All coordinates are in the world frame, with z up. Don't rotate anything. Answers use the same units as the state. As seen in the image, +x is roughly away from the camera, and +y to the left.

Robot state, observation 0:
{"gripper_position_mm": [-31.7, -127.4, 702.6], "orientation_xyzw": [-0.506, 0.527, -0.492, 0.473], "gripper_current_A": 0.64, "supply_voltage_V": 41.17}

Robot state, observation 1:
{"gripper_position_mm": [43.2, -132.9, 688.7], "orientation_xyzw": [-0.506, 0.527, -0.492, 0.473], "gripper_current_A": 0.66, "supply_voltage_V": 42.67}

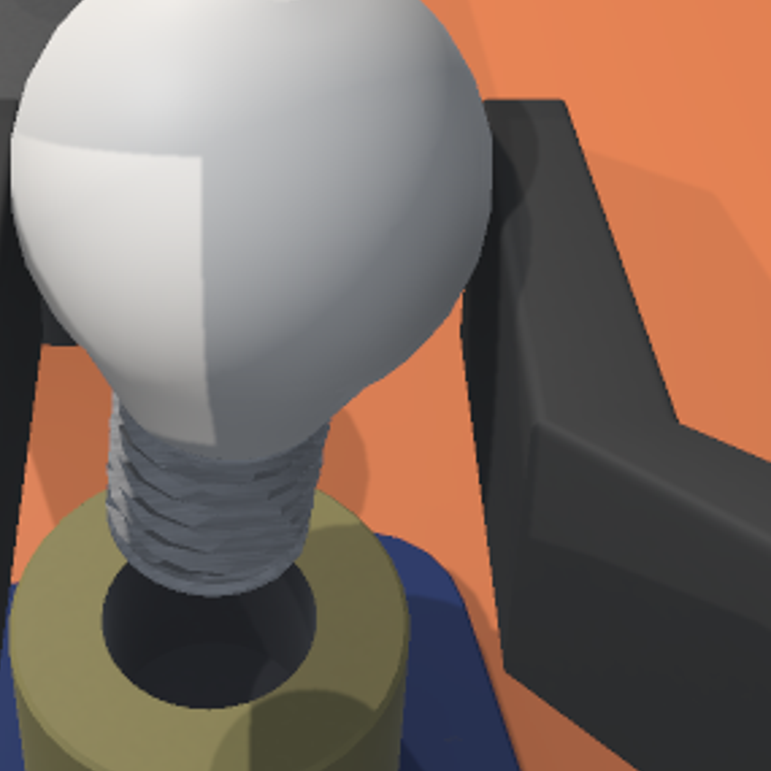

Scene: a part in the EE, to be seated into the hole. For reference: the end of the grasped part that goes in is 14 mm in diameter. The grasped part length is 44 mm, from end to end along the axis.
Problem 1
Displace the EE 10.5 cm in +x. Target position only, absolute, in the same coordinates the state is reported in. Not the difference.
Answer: [148.2, -132.9, 688.7]
